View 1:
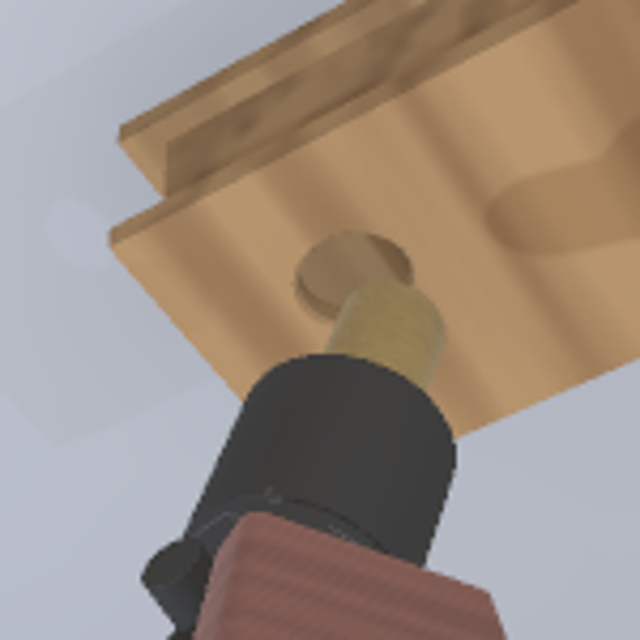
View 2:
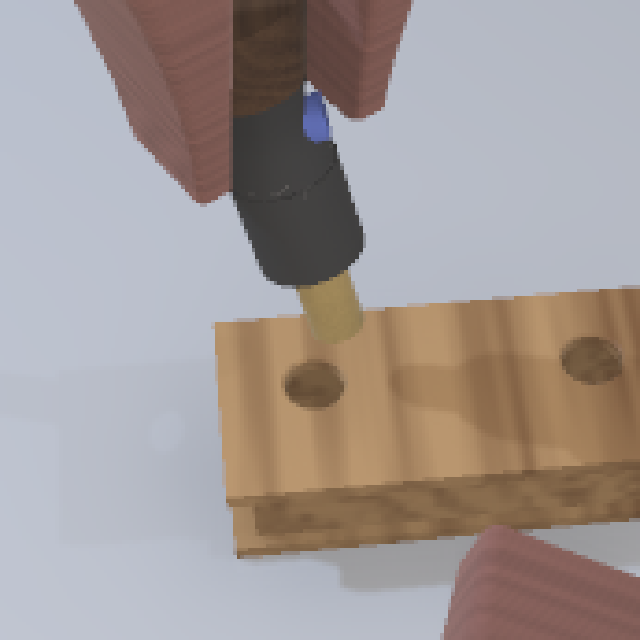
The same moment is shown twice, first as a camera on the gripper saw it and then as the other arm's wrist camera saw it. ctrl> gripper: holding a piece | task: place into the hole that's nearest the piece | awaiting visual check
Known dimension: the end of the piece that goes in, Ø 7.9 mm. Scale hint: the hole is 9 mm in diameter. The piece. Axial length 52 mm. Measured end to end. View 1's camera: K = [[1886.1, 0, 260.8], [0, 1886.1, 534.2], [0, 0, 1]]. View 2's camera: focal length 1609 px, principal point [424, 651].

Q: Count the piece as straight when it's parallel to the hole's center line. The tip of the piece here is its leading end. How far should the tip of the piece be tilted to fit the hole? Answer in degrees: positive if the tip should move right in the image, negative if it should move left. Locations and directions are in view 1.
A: -16°

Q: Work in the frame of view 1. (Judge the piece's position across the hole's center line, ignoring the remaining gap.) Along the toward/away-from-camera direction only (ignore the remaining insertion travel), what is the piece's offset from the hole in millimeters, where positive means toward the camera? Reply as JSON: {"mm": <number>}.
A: {"mm": 3.8}

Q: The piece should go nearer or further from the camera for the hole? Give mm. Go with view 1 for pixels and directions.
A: Further, 3.8 mm.

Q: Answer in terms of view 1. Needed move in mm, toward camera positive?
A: -3.8 mm

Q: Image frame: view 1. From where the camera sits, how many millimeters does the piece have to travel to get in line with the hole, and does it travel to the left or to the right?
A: 2.6 mm, to the left

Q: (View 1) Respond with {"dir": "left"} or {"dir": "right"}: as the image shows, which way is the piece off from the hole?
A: {"dir": "right"}

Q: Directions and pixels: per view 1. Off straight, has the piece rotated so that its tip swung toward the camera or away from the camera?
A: Away from the camera

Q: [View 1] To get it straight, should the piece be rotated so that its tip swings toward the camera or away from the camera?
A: Toward the camera

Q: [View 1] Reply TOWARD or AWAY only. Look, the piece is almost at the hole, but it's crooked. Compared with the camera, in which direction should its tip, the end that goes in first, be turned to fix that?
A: TOWARD
